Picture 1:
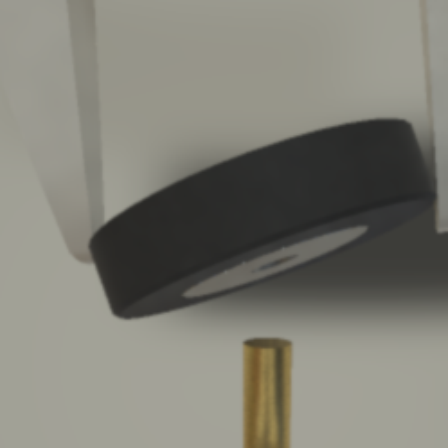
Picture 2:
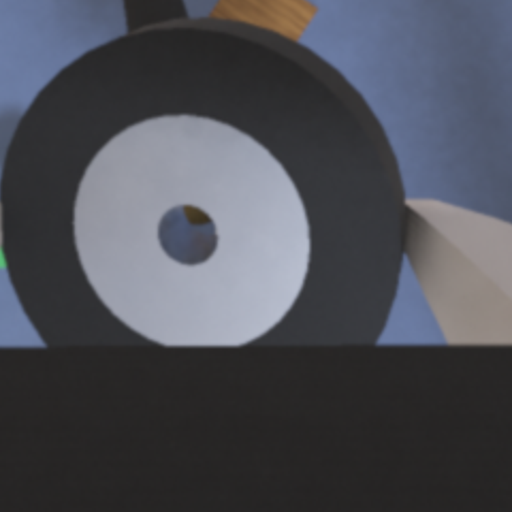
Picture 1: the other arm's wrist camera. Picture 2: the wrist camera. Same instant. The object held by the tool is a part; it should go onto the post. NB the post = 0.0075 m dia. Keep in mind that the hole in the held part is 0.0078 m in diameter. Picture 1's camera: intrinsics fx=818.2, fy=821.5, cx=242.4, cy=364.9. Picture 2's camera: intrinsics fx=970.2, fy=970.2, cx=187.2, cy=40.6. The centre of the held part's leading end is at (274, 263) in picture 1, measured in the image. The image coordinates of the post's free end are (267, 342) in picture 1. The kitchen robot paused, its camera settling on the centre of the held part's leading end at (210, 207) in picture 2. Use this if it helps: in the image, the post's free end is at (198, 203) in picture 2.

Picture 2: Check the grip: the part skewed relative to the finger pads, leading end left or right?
right
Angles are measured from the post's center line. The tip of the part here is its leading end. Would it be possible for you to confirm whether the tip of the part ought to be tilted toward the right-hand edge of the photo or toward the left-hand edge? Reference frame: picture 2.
It ought to be tilted toward the left-hand edge.
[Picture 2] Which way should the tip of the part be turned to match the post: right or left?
Left
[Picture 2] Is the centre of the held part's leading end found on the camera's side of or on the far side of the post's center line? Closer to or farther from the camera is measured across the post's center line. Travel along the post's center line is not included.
camera's side
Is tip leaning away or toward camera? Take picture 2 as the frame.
away
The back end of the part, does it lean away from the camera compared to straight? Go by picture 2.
No
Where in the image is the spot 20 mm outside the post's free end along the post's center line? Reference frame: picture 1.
(269, 207)
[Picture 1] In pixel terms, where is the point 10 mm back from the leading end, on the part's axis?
(252, 202)
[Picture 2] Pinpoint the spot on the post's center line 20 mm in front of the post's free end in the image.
(216, 279)
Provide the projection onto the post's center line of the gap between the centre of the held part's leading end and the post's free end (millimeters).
11.2
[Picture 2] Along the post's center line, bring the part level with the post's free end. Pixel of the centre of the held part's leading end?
(201, 169)
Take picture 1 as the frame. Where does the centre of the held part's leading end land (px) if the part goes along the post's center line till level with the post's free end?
(274, 335)
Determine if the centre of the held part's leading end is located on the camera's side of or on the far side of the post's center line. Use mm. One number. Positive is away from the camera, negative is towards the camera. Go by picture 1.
+5.4
